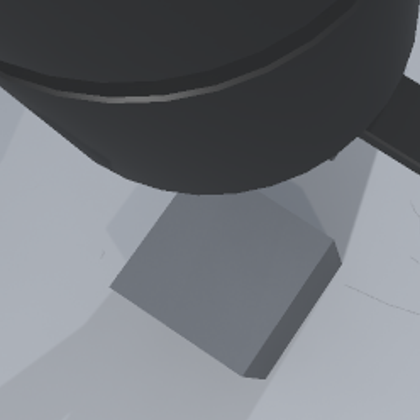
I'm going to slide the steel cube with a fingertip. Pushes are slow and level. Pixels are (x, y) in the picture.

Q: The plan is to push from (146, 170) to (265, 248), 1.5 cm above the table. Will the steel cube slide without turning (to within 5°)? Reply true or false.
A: false
